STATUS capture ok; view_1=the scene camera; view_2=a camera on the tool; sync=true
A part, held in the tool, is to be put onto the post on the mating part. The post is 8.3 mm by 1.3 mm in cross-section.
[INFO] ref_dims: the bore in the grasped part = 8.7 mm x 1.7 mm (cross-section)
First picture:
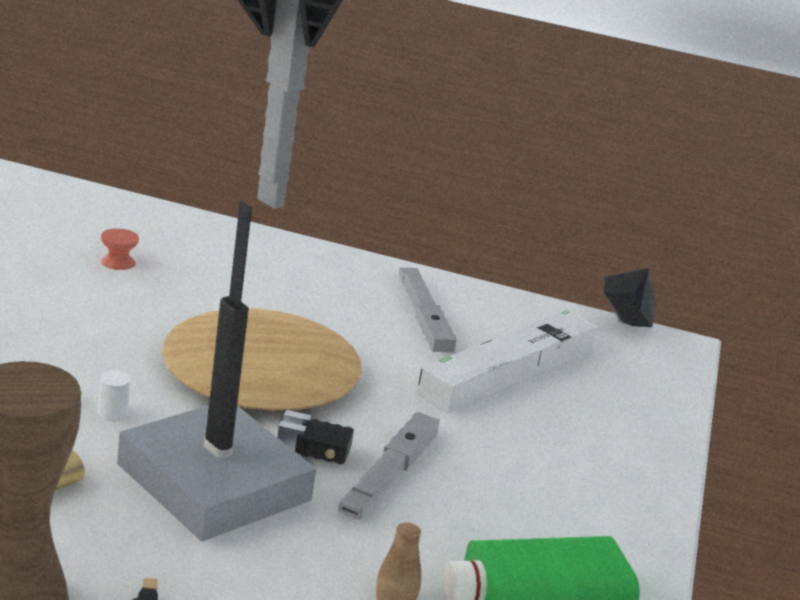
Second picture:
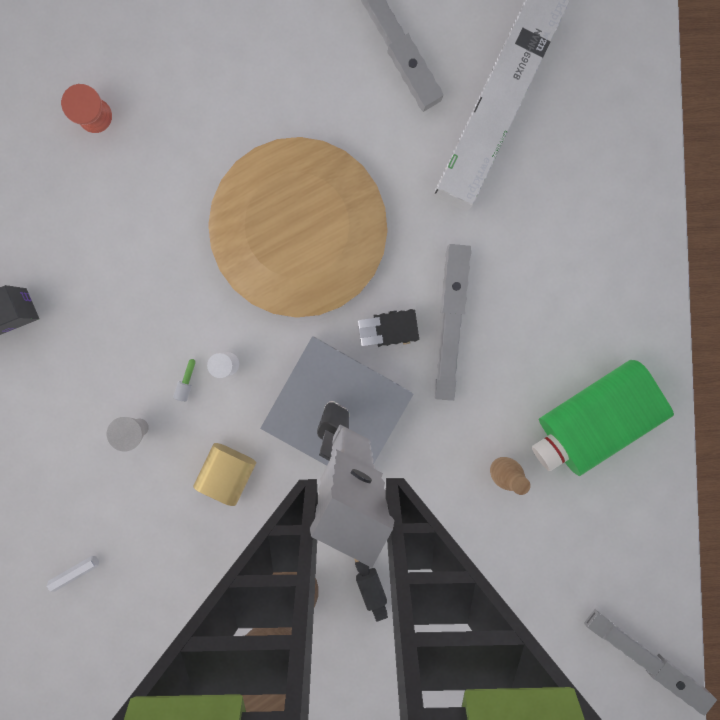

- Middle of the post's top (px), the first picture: [246, 204]
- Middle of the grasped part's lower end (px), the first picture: [270, 202]
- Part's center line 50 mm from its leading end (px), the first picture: [283, 99]
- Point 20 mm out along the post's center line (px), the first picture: [250, 163]
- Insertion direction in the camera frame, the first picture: [-0.15, 0.88, 0.45]
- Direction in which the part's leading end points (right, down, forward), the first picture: [-0.15, 0.88, 0.45]
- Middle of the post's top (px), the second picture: [328, 459]
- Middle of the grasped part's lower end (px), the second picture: [351, 438]
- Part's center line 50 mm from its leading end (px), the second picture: [351, 470]
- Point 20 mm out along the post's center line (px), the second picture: [326, 472]
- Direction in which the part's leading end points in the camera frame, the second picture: [-0.02, -0.04, 1.00]
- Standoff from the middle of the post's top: 0.1 mm
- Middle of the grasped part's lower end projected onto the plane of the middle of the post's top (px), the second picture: [351, 438]
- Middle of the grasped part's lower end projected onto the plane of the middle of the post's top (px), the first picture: [270, 203]

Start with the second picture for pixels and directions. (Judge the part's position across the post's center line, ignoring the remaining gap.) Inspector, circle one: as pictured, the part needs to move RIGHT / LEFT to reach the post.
Left

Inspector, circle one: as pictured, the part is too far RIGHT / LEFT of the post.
Right

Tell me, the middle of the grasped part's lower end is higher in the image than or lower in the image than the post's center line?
Higher

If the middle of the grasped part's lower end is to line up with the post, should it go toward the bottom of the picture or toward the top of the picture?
Down

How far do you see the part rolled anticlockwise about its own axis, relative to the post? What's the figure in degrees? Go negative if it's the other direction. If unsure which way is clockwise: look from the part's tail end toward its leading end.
2

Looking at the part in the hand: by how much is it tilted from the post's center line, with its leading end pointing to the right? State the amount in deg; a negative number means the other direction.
0

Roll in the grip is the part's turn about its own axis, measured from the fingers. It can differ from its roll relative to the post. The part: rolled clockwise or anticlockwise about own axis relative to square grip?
Clockwise

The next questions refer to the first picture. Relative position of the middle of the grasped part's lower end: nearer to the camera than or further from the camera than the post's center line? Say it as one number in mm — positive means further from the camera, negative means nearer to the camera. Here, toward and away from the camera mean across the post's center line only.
4.5

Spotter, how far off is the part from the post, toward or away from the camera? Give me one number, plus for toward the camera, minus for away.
-4.5 mm
